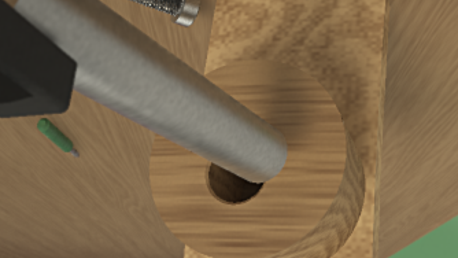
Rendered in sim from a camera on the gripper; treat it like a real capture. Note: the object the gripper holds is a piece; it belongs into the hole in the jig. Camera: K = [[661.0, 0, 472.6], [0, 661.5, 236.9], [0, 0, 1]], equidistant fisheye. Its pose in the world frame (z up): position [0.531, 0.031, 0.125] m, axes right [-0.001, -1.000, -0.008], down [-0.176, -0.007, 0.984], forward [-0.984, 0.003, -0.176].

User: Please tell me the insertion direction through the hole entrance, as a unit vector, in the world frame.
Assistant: [-1.00, 0.02, 0.00]
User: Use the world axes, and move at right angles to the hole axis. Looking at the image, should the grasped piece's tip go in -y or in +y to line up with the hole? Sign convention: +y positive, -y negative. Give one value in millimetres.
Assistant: 11.6
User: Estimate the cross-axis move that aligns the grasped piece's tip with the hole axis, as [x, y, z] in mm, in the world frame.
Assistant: [0.3, 11.6, -0.1]
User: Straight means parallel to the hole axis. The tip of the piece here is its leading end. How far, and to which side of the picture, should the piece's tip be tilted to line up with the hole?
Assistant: 10.4° to the left
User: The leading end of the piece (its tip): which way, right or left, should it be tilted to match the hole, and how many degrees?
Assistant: Left, 10.4°
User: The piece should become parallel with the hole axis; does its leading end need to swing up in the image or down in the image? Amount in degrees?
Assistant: 0.9° down
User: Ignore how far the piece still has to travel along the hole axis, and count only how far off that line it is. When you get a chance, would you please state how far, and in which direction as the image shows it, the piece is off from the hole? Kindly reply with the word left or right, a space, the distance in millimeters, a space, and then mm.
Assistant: right 11.6 mm
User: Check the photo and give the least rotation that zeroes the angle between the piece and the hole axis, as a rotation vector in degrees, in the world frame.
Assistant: [0, 1, -10]
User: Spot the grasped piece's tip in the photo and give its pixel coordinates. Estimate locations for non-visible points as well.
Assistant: (261, 154)
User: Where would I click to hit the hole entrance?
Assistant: (236, 171)
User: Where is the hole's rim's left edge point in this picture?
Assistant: (207, 172)
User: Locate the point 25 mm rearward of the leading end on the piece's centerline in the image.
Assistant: (209, 122)
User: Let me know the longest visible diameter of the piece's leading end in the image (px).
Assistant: 59
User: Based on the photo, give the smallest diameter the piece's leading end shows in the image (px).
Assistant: 49
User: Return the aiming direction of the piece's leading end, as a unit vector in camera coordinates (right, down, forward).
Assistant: [0.16, 0.16, 0.97]
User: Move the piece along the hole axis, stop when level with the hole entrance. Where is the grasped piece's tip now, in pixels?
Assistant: (277, 171)
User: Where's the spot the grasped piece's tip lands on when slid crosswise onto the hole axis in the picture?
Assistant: (217, 154)
